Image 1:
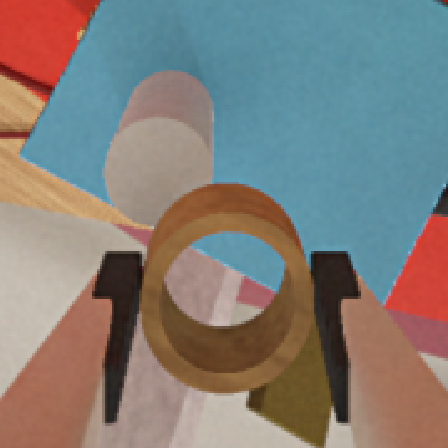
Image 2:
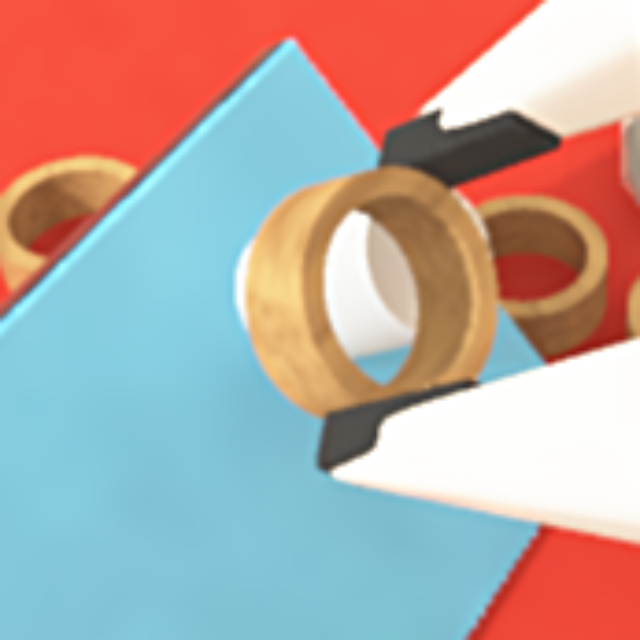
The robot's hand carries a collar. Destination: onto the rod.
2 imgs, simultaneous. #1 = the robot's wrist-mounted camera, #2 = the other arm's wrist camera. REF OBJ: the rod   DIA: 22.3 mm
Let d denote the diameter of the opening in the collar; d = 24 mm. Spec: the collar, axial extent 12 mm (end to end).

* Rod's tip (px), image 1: (158,172)
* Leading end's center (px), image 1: (224,262)
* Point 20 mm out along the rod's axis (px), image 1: (146,228)
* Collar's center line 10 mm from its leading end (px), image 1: (227,295)
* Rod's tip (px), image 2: (430,256)
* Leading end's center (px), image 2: (344,302)
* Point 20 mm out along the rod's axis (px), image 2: (526,228)
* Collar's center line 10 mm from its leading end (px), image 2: (394,293)
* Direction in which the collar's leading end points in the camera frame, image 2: [-0.69, 0.12, 0.71]
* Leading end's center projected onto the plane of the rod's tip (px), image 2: (321,308)
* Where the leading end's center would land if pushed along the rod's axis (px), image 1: (223,246)

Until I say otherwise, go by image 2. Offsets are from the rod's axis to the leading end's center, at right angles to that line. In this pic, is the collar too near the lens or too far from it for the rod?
Too near

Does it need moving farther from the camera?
Yes.

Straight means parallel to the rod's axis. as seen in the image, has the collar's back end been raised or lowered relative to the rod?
it's been lowered.

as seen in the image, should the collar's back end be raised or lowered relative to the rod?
it should be raised.

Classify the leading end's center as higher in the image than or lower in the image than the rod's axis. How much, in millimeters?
Lower, 3 mm

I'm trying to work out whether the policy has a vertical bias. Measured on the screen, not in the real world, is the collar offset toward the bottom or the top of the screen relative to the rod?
Bottom

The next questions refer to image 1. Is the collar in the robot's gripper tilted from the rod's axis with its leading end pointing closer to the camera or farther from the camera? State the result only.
Farther

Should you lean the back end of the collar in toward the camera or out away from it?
away
